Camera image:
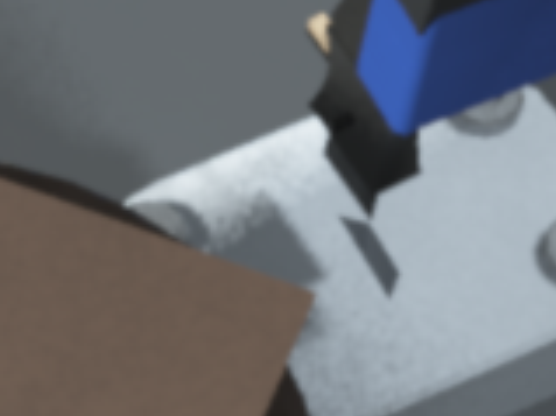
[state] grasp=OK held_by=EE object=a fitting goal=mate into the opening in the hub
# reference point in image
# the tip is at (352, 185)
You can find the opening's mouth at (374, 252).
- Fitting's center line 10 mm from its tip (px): (368, 120)
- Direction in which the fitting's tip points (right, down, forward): [-0.07, 0.50, 0.86]
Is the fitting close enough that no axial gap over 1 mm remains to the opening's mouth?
No
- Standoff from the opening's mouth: 11 mm
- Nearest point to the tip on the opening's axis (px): (384, 182)
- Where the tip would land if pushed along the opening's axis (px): (343, 256)
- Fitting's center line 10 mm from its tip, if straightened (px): (361, 118)
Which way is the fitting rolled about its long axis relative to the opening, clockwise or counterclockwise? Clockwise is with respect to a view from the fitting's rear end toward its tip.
Counterclockwise
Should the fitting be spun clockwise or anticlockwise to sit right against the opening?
clockwise
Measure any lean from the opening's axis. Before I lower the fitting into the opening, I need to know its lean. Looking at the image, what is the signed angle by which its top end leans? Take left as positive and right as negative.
-3.3°
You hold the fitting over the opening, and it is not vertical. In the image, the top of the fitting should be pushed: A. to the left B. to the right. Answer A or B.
A
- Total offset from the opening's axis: 3 mm
